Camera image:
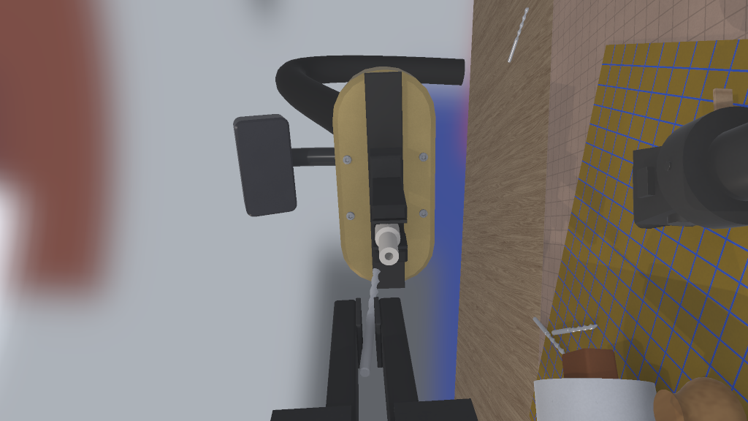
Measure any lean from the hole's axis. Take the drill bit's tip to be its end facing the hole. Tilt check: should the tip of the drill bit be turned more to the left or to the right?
left
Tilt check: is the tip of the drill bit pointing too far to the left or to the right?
right
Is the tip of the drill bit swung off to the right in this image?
Yes.
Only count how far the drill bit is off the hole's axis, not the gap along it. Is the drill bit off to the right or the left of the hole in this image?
The left
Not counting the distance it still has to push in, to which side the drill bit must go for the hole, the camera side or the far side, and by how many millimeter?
To the camera side, 4.8 mm.
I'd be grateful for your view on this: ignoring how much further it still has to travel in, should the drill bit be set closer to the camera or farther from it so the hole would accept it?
closer
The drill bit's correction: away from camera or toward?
Toward the camera.
